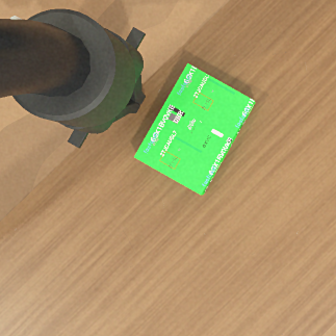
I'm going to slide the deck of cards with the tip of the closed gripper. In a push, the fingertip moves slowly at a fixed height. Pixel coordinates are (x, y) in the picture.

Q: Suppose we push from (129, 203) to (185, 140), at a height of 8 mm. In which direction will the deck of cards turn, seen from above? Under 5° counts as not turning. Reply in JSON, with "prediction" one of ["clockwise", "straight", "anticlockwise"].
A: {"prediction": "straight"}
